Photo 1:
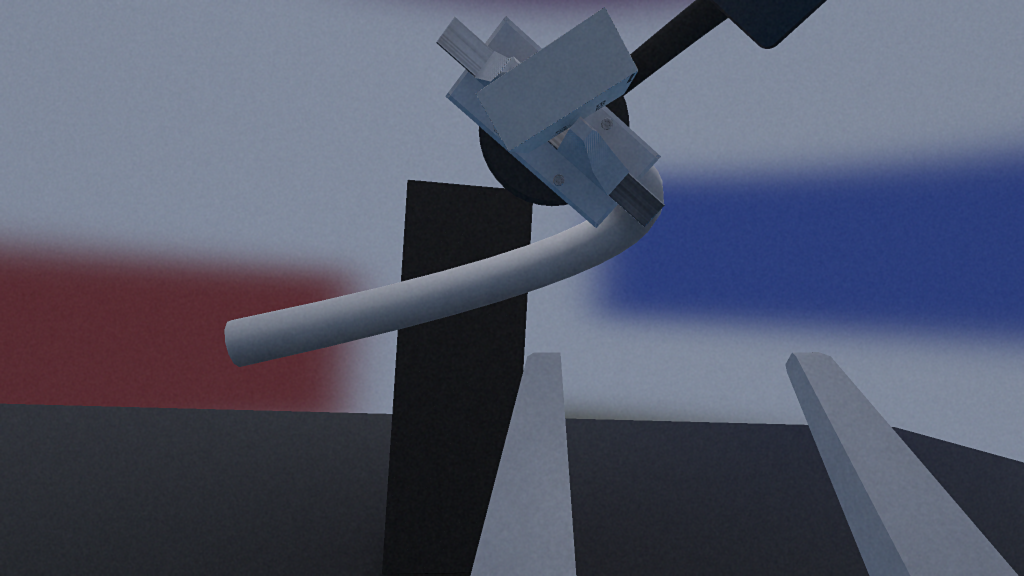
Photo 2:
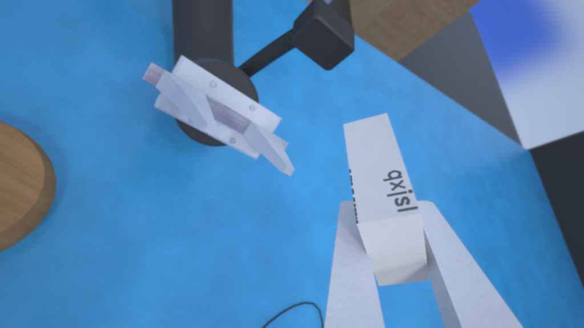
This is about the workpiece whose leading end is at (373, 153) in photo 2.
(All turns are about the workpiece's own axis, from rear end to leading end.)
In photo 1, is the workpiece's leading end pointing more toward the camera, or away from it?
toward

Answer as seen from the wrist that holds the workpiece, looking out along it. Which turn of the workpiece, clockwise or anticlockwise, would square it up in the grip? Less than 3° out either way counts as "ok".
clockwise

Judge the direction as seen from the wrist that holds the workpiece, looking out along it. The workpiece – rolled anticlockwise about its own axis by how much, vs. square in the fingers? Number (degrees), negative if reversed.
18.9

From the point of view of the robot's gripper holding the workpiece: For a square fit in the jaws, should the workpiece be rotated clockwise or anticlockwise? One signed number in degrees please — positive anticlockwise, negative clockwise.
-18.9
